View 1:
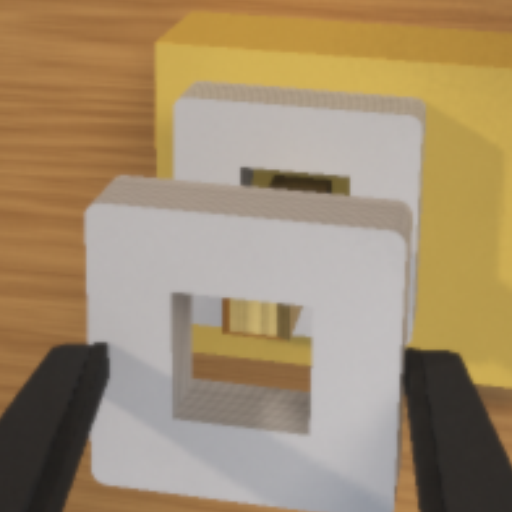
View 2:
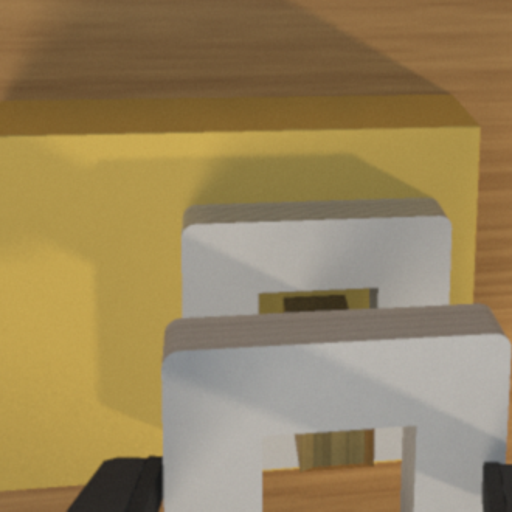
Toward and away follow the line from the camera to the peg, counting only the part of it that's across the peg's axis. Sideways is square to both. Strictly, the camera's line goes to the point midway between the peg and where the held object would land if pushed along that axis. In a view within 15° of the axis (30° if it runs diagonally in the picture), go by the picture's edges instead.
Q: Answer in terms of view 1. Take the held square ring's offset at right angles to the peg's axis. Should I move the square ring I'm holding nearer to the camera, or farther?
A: I should move it farther.

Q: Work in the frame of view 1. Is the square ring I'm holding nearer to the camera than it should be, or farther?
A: It's nearer than it should be.

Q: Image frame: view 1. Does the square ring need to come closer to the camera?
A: No.

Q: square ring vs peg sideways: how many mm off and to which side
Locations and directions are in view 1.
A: 1.3 mm, right

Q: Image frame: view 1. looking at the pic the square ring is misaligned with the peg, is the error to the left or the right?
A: to the right

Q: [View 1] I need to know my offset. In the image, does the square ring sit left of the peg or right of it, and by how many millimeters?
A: Right of it, 1.3 mm
